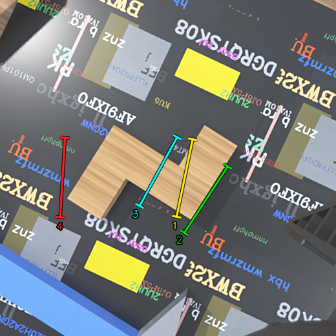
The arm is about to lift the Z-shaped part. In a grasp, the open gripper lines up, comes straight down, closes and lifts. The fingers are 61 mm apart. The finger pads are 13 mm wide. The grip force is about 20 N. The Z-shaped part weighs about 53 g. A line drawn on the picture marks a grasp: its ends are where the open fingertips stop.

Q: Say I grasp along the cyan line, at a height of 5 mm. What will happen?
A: It's held firmly, and lifts cleanly.
